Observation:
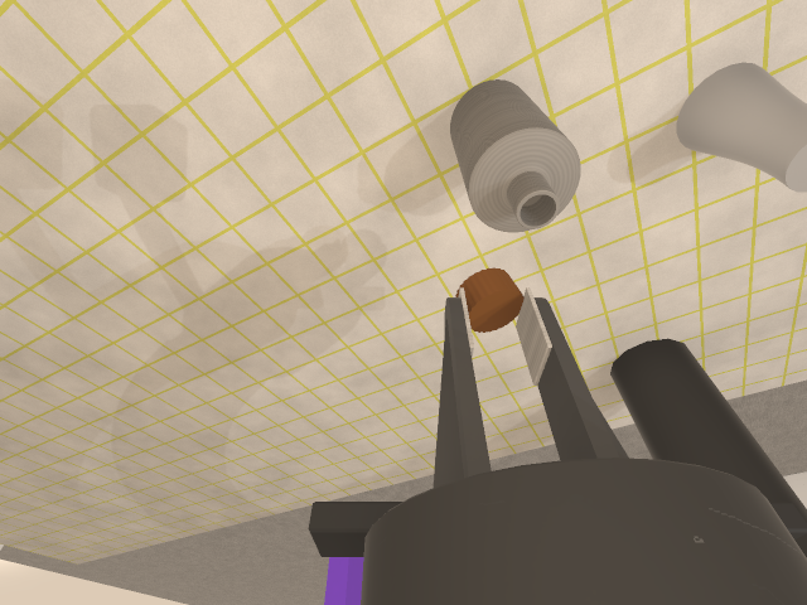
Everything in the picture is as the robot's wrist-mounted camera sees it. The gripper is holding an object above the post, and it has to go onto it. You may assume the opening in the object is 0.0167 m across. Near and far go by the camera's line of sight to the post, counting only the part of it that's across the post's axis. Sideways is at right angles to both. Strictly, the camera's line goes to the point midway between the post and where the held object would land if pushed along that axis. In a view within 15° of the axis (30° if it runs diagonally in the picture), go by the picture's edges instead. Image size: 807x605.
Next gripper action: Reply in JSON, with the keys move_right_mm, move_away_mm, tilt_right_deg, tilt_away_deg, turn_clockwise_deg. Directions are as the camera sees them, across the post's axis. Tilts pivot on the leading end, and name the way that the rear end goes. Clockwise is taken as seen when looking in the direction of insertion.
{"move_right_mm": 28.2, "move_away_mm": -14.1, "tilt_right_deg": -12, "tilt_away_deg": -11, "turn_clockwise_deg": 0}

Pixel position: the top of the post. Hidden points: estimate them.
(538, 210)

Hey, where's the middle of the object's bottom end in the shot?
(482, 290)

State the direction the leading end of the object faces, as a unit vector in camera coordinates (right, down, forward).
[-0.28, -0.70, 0.66]

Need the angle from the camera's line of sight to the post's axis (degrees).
34

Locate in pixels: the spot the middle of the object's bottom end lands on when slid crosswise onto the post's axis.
(549, 232)

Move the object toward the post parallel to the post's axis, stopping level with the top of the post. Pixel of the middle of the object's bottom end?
(476, 267)
